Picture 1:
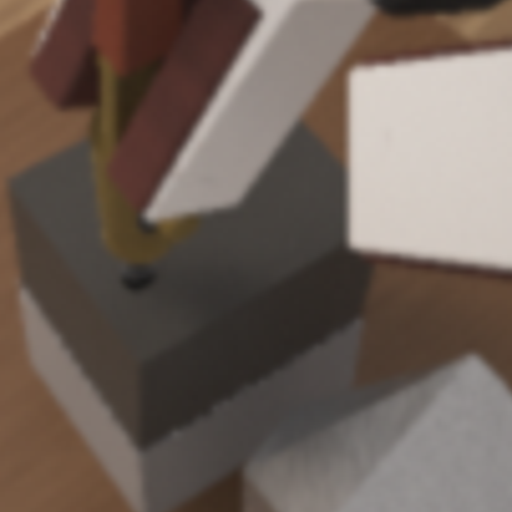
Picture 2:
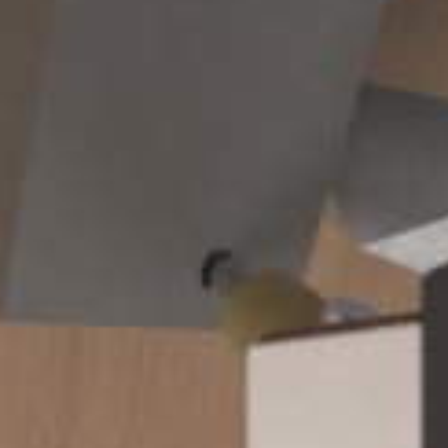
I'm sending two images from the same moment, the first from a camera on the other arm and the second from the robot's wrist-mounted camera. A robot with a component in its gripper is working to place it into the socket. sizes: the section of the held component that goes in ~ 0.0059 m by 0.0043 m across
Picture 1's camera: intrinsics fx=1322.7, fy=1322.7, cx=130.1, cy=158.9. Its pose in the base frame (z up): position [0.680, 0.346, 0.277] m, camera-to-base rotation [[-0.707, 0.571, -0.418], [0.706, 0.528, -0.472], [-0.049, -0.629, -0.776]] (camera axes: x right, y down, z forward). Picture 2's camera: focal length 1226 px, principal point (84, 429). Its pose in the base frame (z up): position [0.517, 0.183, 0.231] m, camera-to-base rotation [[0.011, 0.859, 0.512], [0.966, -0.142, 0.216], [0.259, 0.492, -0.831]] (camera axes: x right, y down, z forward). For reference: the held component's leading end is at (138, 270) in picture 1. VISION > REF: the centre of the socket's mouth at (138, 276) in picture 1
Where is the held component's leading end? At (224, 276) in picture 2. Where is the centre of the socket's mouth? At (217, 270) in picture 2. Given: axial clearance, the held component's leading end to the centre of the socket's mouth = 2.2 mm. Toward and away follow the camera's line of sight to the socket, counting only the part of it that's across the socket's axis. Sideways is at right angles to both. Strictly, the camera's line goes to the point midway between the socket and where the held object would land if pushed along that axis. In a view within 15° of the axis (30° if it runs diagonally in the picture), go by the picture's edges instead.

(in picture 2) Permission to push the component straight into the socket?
Yes. It's lined up and straight, so slide it straight in.

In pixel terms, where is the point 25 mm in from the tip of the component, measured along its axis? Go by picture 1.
(138, 194)

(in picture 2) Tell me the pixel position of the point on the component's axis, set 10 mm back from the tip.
(254, 304)

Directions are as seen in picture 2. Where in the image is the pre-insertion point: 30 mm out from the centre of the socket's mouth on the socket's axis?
(316, 361)

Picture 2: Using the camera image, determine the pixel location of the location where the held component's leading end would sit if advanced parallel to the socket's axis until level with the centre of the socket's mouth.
(217, 270)

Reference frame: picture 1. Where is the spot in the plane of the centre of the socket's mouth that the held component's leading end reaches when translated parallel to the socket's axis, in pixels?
(138, 276)
